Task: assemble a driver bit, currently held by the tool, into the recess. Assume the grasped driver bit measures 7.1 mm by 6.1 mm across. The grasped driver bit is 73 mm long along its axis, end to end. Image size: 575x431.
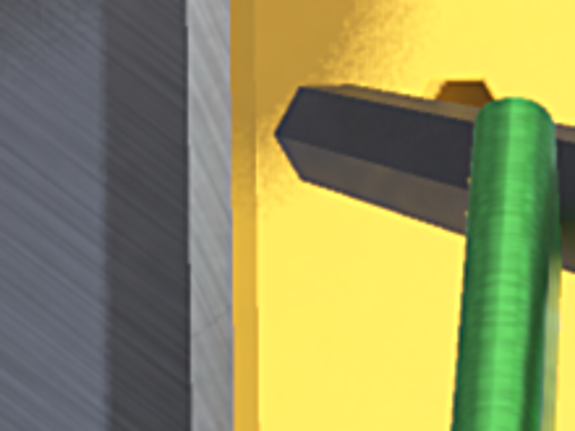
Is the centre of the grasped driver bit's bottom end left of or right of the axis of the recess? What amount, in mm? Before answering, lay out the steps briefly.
Tip at [324, 131], recess at [456, 125]
Gap along the axis ≈ 19.9 mm
Pushed straight in, it lands at [342, 112]
Its miss has a component of 113.7 px left
Scale that way ≈ 13.86 px/mm
Offset = 113.7 / 13.86 = 8.2 mm
Answer: 8.2 mm left
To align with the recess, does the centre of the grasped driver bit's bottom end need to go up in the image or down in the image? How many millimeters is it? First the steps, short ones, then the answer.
Tip at [324, 131], recess at [456, 125]
Gap along the axis ≈ 19.9 mm
Pushed straight in, it lands at [342, 112]
Its miss has a component of 13.6 px up in the image
Scale that way ≈ 13.81 px/mm
Offset = 13.6 / 13.81 = 1.0 mm
Answer: 1.0 mm down
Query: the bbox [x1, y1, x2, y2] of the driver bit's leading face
[281, 90, 367, 173]
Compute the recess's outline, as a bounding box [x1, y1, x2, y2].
[406, 79, 506, 172]
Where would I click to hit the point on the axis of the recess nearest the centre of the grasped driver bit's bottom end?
[451, 146]
